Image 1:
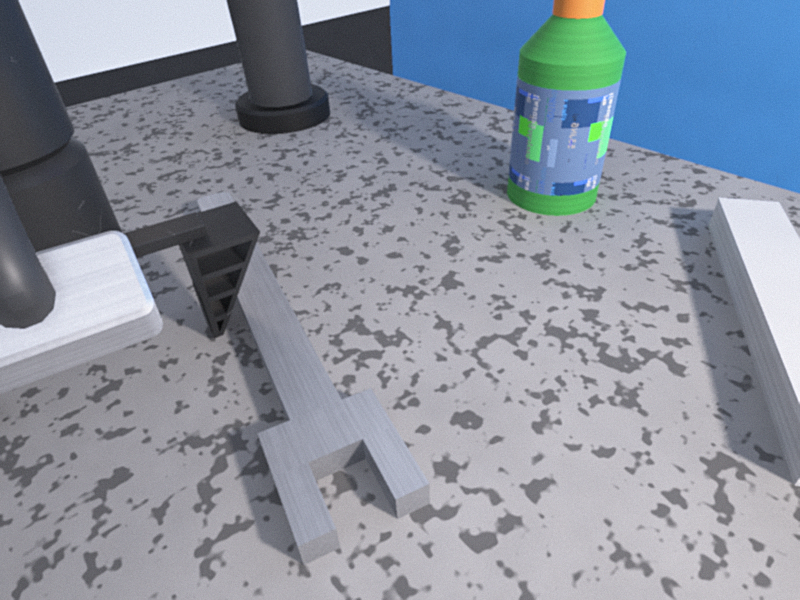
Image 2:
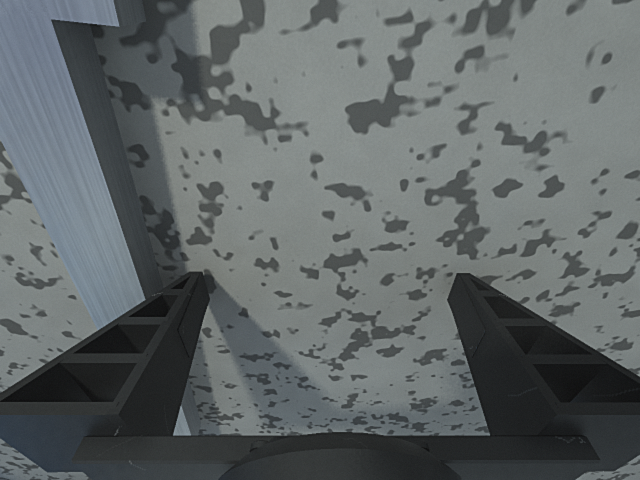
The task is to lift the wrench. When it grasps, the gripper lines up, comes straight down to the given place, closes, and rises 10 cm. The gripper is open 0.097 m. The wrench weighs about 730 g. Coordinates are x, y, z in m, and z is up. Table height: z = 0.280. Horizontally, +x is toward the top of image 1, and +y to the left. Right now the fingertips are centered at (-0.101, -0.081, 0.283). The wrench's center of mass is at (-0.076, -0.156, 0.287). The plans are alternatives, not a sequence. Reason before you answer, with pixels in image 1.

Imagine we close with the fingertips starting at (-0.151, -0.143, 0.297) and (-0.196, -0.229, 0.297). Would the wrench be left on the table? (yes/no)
Open fingertips: (199, 428) and (418, 533)
Their height above the table: 0.017 m
Way in: clear.
Between the pads: nothing. They close 0.003 m short of it.
Answer: yes

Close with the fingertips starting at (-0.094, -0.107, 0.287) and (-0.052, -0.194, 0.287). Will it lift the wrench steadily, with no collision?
Open fingertips: (166, 349) and (348, 290)
Their height above the table: 0.007 m
Way in: clear.
The fingers overlap it by 0.006 m from their tips.
Width at the pads: 0.022 m
Once gripped, the pads press on it head-on.
Weight: about 730 g
Center of mass: (272, 323), 0.006 m horizontally from the middle of where it's gripped
The pads can hold that.
Answer: Yes

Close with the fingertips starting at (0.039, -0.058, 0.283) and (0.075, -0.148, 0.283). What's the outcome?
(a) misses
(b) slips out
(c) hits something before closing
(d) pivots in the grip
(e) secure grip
Open fingertips: (163, 222) and (300, 192)
Their height above the table: 0.003 m
Way in: clear.
The fingers overlap it by 0.011 m from their tips.
Width at the pads: 0.022 m
Once gripped, the pads press on it head-on.
Weight: about 730 g
Center of mass: (272, 323), 0.144 m horizontally from the middle of where it's gripped
That's more twist than the pads can resist.
Answer: d

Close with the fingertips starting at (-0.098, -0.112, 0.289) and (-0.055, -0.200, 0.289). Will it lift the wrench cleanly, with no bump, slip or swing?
Open fingertips: (174, 351) and (358, 291)
Their height above the table: 0.009 m
Way in: clear.
The fingers overlap it by 0.005 m from their tips.
Width at the pads: 0.022 m
Once gripped, the pads press on it head-on.
Weight: about 730 g
Center of mass: (272, 323), 0.001 m horizontally from the middle of where it's gripped
The pads can hold that.
Answer: Yes

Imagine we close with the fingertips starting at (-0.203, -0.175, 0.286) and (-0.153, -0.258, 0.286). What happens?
Open fingertips: (259, 572) and (489, 440)
Their height above the table: 0.006 m
Way in: clear.
The fingers overlap it by 0.007 m from their tips.
Width at the pads: 0.049 m
Once gripped, the pads press on it head-on.
Weight: about 730 g
Center of mass: (272, 323), 0.119 m horizontally from the middle of where it's gripped
That's more twist than the pads can resist.
Answer: It swings in the fingers, since they grip too far from its center of mass.
